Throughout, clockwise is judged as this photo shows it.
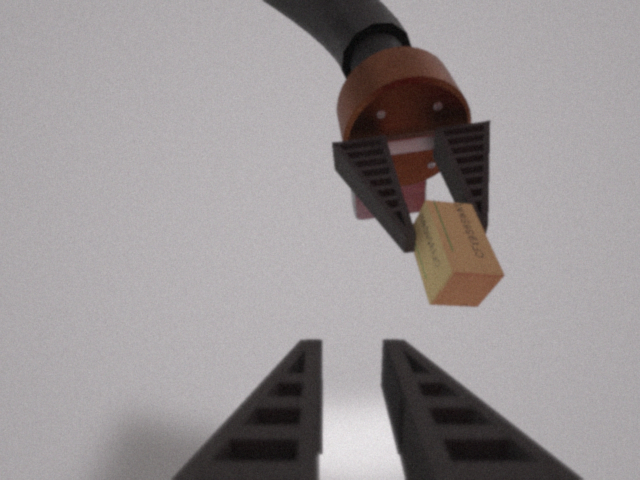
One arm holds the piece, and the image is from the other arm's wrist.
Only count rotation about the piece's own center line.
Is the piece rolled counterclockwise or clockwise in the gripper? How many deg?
clockwise, 18°
